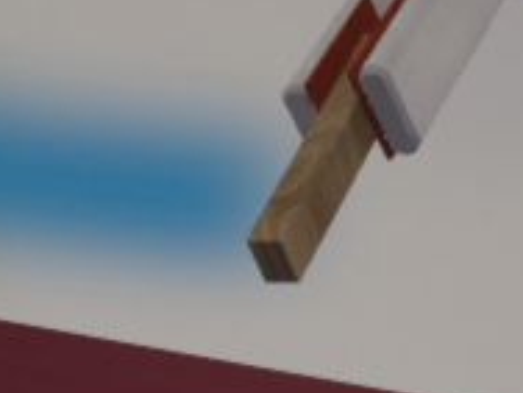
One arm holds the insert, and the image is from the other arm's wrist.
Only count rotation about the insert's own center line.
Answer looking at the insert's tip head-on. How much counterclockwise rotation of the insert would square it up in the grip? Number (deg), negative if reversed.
9.4

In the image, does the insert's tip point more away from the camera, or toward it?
Toward

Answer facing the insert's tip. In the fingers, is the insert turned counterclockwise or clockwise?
Clockwise
